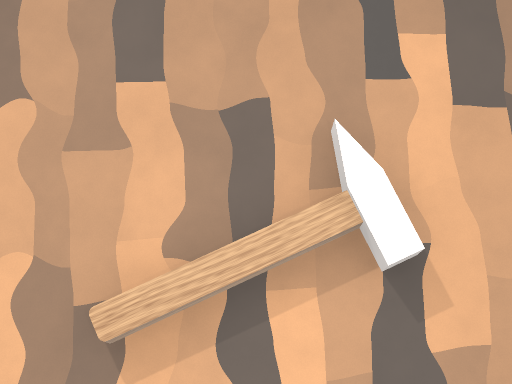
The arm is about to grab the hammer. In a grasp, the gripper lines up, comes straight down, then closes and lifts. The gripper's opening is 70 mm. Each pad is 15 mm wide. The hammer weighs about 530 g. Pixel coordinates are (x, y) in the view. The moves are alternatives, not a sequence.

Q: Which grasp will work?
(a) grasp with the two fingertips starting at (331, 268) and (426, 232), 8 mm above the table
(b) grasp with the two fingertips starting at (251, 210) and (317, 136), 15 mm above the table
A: (a)
